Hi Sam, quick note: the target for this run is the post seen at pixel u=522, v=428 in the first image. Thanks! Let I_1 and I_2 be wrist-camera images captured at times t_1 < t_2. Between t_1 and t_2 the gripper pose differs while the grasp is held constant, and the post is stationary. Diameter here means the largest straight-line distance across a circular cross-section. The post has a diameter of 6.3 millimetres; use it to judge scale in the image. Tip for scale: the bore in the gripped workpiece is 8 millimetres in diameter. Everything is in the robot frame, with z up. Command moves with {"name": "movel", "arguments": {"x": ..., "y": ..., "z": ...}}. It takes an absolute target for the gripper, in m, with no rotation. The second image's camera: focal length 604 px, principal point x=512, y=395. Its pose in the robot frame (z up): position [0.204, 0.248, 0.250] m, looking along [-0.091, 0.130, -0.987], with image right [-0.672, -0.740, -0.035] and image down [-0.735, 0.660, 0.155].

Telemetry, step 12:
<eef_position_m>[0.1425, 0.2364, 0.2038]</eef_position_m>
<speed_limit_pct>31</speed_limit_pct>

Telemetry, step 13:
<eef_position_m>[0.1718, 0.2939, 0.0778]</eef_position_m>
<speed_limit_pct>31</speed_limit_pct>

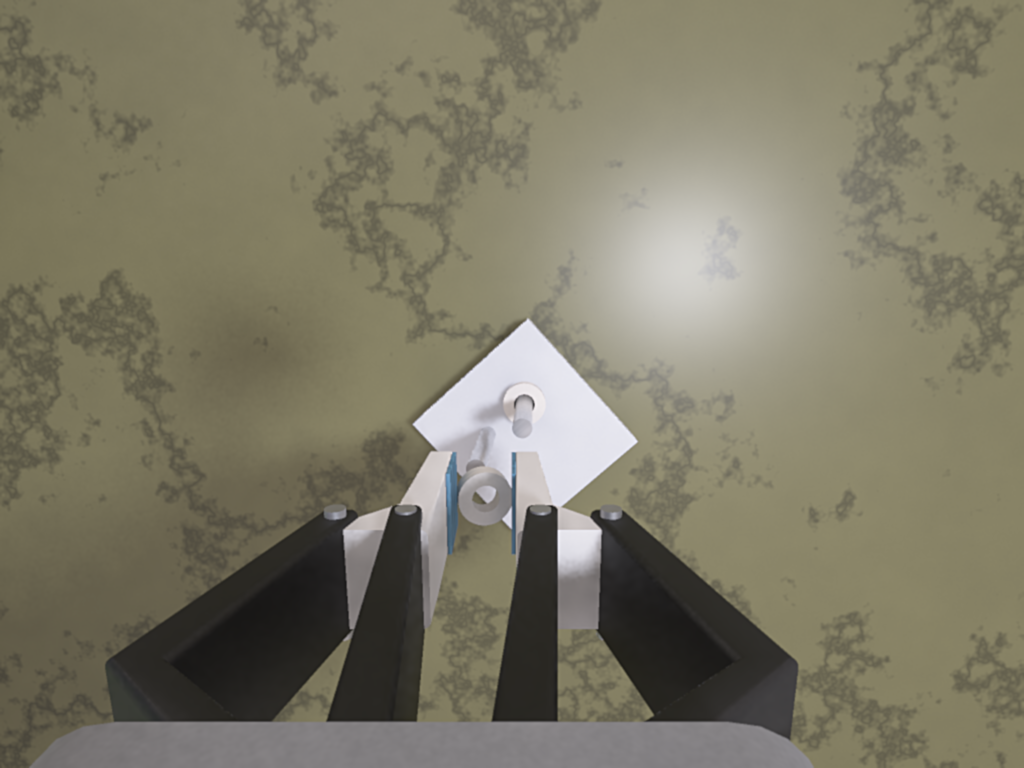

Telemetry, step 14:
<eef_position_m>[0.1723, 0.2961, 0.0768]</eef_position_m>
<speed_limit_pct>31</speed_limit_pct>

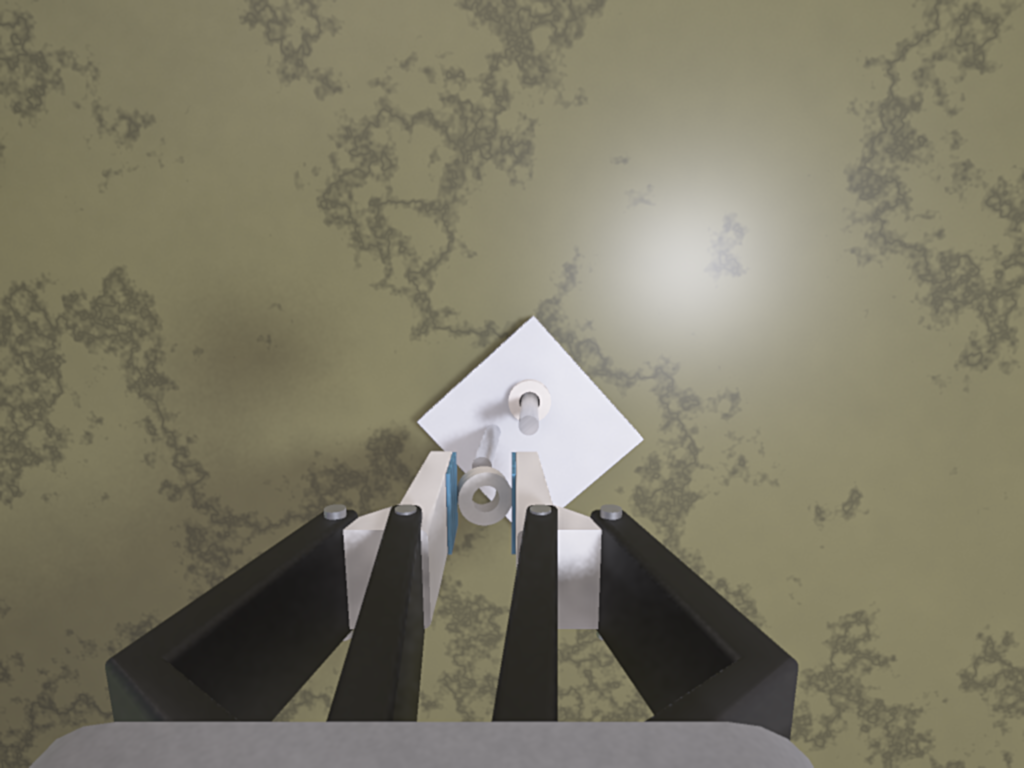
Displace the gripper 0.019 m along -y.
{"name": "movel", "arguments": {"x": 0.1723, "y": 0.2771, "z": 0.0768}}
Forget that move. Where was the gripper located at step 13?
[0.1718, 0.2939, 0.0778]
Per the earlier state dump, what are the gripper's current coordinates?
[0.1723, 0.2961, 0.0768]
